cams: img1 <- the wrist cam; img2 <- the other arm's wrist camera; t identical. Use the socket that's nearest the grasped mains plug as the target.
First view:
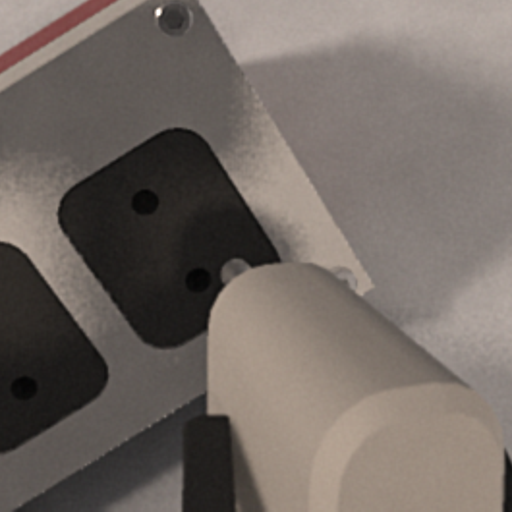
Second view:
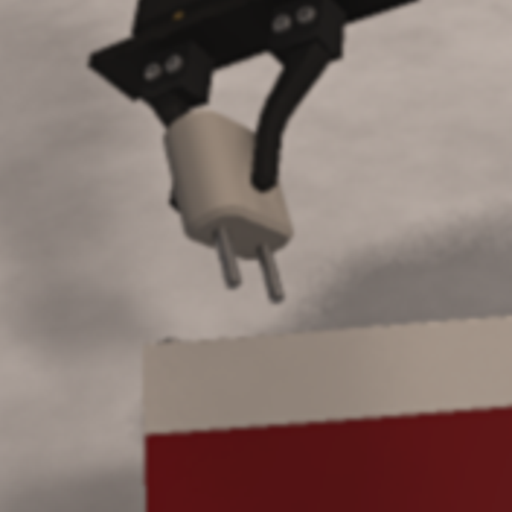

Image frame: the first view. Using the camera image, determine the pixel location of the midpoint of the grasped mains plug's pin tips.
(233, 334)

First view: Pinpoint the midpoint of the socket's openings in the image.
(172, 242)

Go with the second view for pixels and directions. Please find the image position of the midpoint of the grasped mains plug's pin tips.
(256, 294)

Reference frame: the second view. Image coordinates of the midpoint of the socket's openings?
(283, 399)

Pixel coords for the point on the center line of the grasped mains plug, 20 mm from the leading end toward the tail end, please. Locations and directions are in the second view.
(239, 227)

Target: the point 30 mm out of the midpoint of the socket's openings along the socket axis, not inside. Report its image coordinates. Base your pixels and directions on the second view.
(276, 289)

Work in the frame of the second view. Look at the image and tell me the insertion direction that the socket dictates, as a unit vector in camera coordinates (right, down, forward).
[0.09, 0.92, -0.37]

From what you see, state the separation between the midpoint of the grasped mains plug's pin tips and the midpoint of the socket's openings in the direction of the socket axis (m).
0.0309

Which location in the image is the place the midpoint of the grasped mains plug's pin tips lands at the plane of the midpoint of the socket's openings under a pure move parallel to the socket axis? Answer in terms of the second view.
(262, 406)

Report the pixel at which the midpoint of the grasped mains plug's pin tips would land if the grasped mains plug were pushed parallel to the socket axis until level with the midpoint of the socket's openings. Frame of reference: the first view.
(206, 241)

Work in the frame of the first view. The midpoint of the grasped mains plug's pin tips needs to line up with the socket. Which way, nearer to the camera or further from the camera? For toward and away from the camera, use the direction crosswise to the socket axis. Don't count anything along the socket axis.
Nearer

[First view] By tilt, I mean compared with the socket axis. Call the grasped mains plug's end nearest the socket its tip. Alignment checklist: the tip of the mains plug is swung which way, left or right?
left

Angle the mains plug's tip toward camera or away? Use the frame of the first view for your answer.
toward

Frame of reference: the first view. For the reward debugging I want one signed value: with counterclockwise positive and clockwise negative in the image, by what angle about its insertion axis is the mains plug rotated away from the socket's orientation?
-33°

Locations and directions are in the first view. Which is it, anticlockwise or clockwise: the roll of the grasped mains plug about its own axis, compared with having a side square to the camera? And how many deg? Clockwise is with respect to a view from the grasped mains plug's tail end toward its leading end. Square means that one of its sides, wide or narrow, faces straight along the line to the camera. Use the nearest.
34° clockwise
